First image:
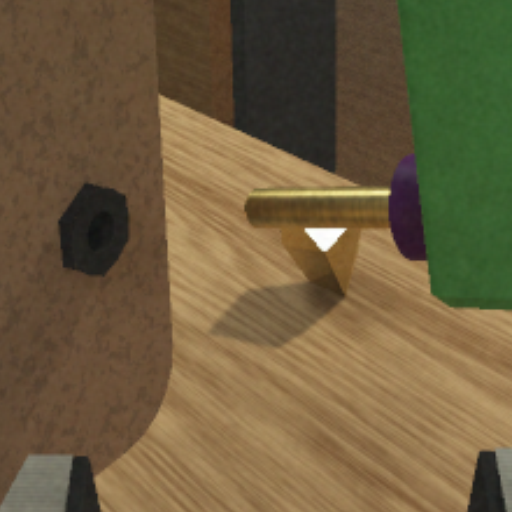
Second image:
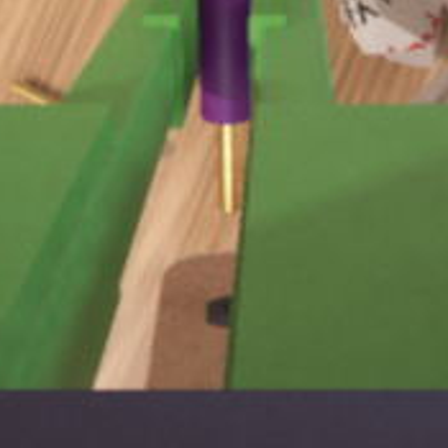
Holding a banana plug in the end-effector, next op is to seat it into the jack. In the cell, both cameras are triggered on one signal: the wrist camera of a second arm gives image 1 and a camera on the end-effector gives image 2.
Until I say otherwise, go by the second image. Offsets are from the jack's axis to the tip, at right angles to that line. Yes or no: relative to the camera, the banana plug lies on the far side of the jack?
No
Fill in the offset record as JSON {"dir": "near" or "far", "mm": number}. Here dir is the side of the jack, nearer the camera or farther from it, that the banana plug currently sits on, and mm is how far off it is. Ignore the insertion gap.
{"dir": "near", "mm": 7}
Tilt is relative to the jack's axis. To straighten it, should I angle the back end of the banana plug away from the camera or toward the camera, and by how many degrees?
Away from the camera, 12 degrees
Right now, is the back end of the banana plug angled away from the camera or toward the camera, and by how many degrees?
Toward the camera, 12 degrees
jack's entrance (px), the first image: x=100, y=231
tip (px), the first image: x=252, y=208
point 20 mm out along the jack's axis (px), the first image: x=255, y=270
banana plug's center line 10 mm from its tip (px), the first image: x=338, y=207
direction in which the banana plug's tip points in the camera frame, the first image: [-0.83, -0.01, 0.55]
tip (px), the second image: x=229, y=209
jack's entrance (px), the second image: x=232, y=306
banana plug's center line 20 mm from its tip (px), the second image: x=227, y=102
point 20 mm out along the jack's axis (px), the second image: x=229, y=196
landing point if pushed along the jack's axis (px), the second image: x=232, y=323
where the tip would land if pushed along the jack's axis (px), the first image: x=97, y=174
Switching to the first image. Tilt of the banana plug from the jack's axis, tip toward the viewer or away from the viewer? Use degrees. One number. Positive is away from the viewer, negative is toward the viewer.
+6
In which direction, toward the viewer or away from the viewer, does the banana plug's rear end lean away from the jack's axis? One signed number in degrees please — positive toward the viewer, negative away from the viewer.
+6
